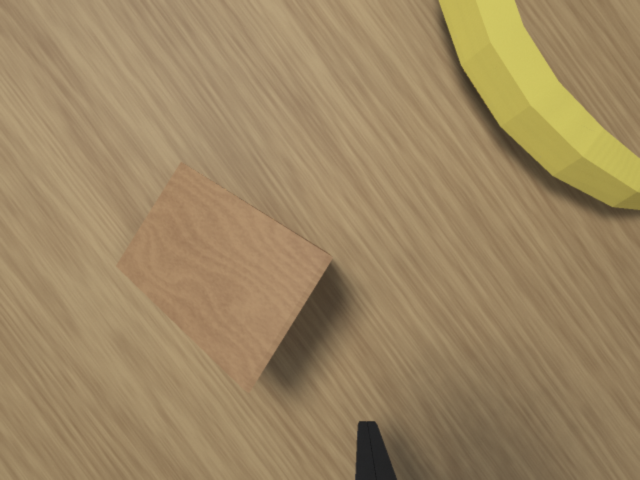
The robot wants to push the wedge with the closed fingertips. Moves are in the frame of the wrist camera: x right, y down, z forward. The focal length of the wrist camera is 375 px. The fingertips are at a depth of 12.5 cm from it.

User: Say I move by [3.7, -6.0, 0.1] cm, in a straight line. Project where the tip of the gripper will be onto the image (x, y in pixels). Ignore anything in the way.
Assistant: [475, 244]

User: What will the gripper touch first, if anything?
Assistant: Nothing
